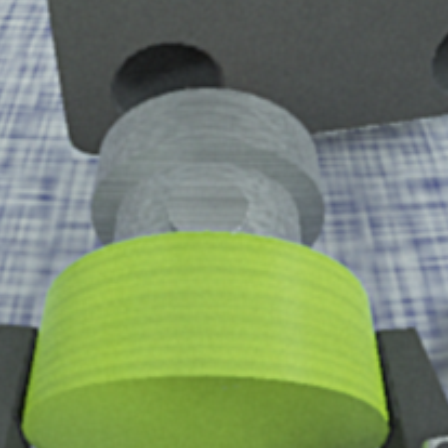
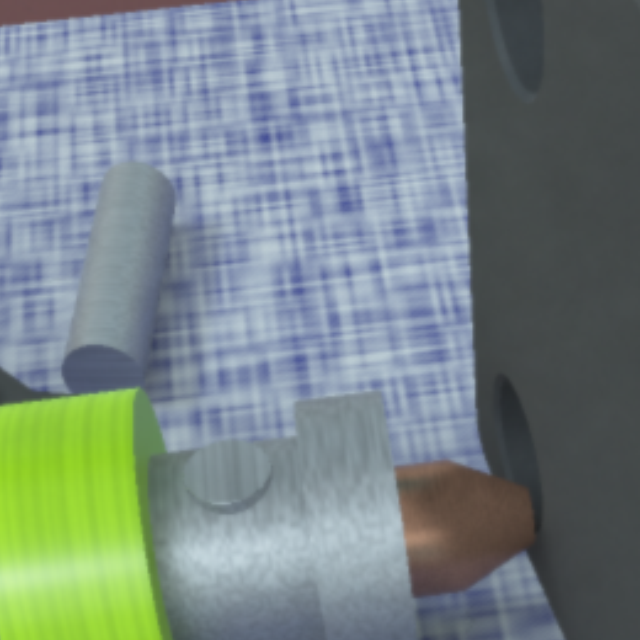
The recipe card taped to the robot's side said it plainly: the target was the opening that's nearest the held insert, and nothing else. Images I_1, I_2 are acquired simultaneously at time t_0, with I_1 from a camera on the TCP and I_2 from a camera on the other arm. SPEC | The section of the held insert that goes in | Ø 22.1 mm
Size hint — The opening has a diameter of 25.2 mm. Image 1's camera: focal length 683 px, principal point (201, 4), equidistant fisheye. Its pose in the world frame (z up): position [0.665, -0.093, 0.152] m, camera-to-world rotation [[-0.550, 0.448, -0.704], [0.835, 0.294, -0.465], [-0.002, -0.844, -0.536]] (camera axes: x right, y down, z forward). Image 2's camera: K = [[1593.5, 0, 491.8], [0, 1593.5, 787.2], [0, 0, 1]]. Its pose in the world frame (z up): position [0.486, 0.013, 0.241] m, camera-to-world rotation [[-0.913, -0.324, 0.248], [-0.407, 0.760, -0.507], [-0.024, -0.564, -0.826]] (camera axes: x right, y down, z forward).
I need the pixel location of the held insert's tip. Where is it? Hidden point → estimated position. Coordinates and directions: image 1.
(208, 104)
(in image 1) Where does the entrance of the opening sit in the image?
(168, 89)
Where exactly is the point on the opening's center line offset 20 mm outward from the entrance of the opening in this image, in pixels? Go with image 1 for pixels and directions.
(177, 148)
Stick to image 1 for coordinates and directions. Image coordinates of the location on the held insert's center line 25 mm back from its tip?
(208, 182)
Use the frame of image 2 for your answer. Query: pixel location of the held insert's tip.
(530, 515)
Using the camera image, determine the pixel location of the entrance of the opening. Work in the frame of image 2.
(517, 454)
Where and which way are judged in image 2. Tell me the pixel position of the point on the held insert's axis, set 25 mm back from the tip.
(382, 535)
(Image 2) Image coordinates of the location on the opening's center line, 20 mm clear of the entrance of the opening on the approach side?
(403, 481)
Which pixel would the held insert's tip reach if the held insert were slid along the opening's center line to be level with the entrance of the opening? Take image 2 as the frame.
(535, 514)
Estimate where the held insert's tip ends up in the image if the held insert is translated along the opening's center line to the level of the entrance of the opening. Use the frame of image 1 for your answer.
(208, 101)
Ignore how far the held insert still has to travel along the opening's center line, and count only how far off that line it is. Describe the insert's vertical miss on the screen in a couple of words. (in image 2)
Too far down
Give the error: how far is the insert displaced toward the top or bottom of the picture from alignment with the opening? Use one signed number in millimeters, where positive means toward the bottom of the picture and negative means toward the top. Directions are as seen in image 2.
+10.4 mm
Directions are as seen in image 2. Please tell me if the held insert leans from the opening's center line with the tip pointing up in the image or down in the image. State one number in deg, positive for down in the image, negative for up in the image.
6
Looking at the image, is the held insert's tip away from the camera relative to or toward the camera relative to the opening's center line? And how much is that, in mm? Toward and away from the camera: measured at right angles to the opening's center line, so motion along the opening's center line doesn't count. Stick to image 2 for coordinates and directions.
2.9 mm toward
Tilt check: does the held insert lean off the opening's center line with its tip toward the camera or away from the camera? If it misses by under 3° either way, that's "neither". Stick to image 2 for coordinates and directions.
Toward
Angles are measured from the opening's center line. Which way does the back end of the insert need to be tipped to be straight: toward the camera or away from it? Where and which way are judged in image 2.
The back end needs to be tipped toward the camera.
